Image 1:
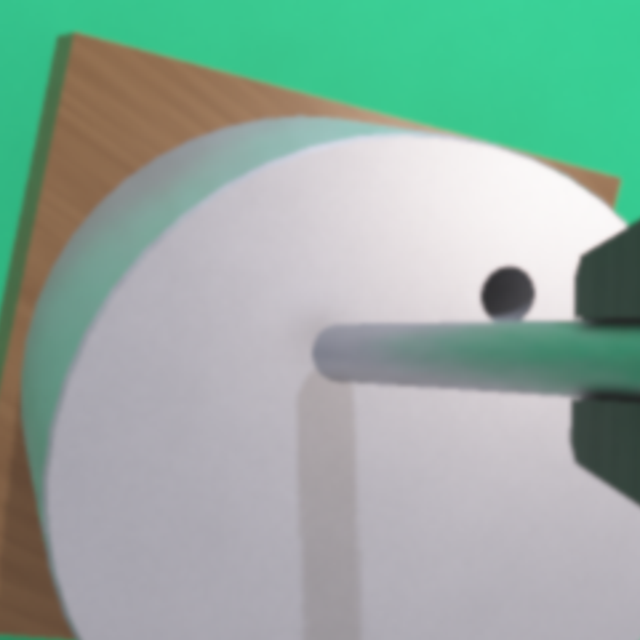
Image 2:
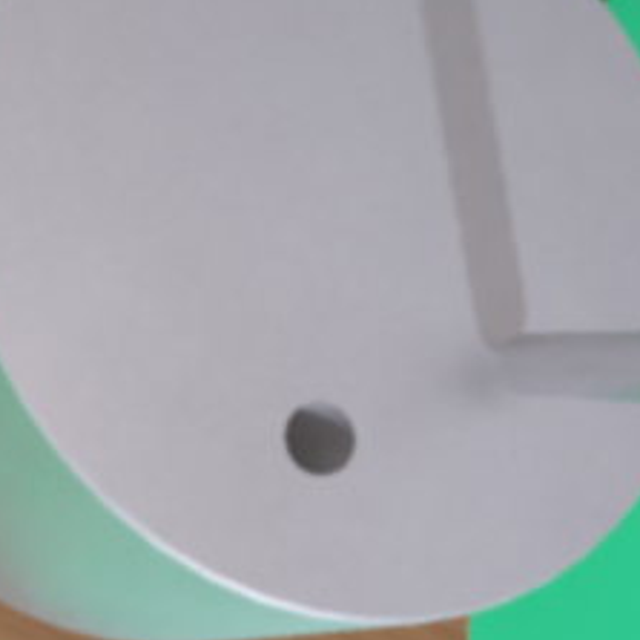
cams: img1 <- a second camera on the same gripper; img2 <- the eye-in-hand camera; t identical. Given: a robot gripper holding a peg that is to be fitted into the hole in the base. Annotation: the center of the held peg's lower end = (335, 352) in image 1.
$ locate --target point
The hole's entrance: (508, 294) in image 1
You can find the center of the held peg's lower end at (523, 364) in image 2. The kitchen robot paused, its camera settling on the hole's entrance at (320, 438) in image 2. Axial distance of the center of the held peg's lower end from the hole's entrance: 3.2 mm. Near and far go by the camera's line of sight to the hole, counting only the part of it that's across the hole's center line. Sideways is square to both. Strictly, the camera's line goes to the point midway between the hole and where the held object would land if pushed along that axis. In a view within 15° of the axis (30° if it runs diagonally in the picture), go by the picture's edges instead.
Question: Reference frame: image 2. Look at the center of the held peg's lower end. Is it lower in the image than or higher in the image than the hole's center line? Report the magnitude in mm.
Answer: 1 mm higher
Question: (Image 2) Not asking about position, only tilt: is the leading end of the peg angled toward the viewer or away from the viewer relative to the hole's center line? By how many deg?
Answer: 12 degrees away
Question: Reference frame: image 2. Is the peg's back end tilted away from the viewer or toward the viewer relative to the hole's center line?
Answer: toward
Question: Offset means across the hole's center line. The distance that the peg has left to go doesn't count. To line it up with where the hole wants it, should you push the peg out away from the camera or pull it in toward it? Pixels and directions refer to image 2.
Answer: Pull in
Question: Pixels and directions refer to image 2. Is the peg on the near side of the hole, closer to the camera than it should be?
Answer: No
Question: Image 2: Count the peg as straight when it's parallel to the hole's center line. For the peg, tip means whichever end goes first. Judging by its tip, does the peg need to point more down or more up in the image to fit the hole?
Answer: down
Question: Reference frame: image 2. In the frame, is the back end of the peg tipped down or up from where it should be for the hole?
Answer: down
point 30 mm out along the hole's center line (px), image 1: (619, 341)
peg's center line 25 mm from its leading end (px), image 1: (448, 355)
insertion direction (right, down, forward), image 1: [-0.42, -0.19, 0.89]
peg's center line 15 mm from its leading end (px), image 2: (591, 365)
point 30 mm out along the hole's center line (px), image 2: (502, 386)
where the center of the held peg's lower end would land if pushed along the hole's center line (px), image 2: (505, 369)
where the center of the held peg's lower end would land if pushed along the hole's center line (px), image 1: (328, 347)
